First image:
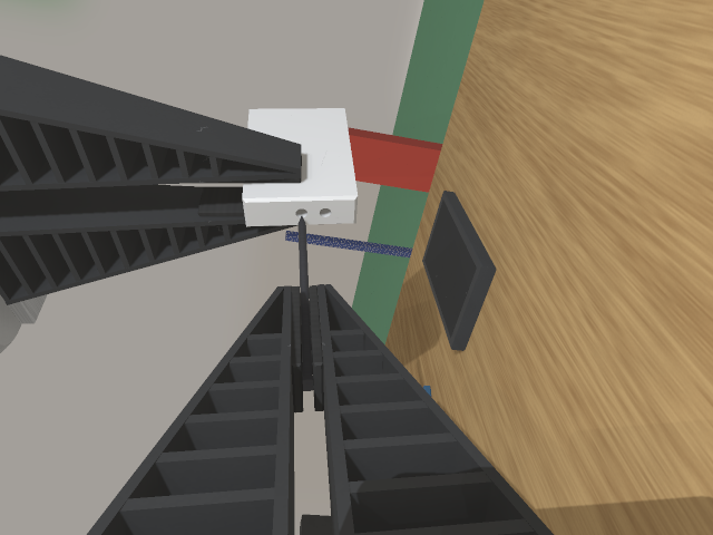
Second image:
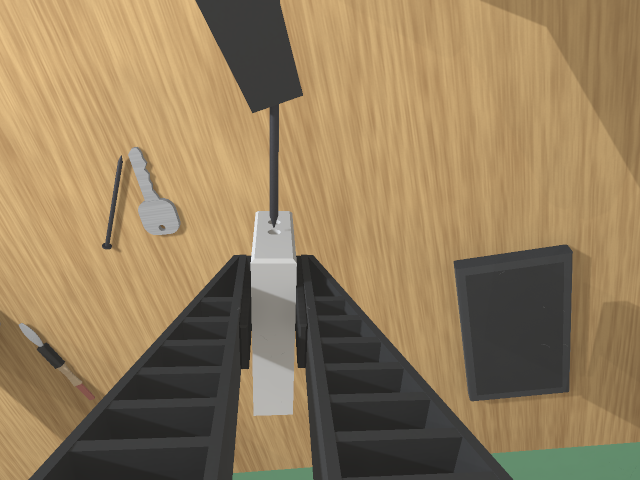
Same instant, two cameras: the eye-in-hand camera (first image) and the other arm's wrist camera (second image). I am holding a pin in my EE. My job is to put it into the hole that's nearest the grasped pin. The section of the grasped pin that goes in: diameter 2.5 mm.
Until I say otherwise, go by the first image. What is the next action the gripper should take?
It's lined up and straight, so push it straight in.
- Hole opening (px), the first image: [301, 213]
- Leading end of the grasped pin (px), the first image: [301, 216]
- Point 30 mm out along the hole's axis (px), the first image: [304, 285]
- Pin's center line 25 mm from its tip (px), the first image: [303, 275]
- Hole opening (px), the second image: [274, 232]
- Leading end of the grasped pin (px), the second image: [273, 227]
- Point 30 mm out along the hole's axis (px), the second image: [274, 127]
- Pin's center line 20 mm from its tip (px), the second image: [274, 159]
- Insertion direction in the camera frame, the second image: [-0.04, 0.91, 0.41]
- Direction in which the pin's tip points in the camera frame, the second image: [-0.04, 0.91, 0.41]
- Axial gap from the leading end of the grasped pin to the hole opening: 1.4 mm
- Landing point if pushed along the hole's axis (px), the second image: [273, 232]
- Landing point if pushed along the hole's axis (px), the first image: [301, 213]
